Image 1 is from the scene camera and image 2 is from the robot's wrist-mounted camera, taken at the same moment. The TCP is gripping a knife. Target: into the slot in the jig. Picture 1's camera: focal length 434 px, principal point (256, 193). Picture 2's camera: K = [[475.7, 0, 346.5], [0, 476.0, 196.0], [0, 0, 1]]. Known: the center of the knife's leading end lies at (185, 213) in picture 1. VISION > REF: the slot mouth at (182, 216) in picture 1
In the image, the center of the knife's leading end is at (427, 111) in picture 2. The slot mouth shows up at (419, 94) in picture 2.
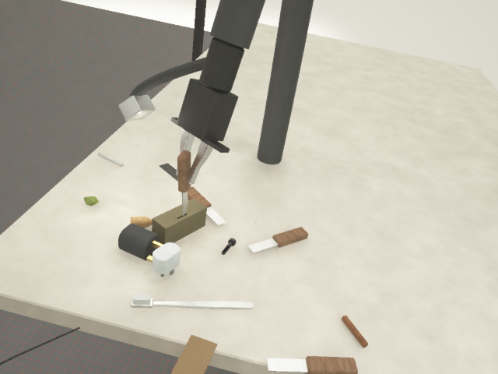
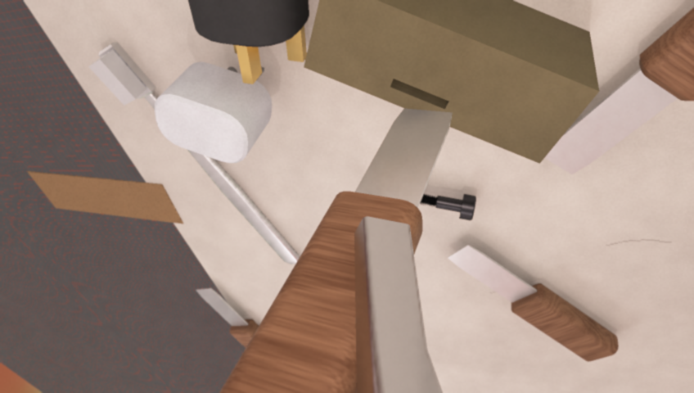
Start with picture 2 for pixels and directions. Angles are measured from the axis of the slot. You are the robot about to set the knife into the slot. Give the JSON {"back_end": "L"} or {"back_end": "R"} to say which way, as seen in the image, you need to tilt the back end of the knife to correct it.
{"back_end": "R"}
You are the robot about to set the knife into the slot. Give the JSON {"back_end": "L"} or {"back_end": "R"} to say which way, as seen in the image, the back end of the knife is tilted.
{"back_end": "L"}
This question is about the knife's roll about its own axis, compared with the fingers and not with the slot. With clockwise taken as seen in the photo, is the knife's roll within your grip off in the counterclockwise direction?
Yes
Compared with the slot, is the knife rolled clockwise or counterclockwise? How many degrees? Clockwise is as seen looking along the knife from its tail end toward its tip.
Counterclockwise, 24°
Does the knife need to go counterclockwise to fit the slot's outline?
No
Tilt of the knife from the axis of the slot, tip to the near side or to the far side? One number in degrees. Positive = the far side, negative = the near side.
1
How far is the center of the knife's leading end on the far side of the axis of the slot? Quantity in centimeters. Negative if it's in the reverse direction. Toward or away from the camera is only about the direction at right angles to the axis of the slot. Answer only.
0.20
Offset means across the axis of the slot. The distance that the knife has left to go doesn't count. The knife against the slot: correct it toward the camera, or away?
toward the camera
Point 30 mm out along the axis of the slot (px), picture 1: (183, 199)
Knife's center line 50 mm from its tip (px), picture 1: (184, 185)
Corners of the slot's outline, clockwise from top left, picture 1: (176, 218), (186, 213), (187, 214), (178, 219)
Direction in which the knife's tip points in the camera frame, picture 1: [-0.09, 0.78, 0.62]
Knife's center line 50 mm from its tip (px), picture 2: (373, 225)
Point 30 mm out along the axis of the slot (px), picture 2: (399, 155)
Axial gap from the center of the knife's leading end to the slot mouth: 0.47 cm
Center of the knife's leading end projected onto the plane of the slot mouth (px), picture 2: (430, 102)
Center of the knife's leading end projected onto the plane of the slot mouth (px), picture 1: (184, 215)
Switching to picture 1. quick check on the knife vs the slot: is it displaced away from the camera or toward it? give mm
away from the camera, 1.9 mm
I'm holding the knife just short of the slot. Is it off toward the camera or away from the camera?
It's off away from the camera.
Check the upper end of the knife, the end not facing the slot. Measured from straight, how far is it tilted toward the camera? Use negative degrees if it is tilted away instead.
4°
